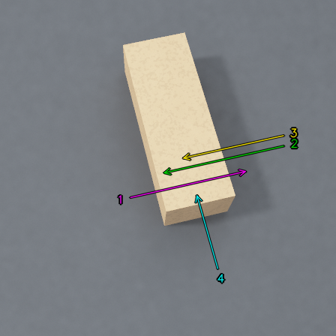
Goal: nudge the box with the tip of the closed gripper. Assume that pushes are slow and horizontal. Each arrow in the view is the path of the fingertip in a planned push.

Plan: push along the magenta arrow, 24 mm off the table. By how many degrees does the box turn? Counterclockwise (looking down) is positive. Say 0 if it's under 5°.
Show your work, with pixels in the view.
The push goes from (130, 197) to (245, 171).
In the view, it goes mostly right.
The center of mass is at (174, 127). Projected to the push's height, it's at (175, 121).
The push's line passes below the center of mass.
Pushing right, below the center of mass, turns it counterclockwise.
Answer: 49
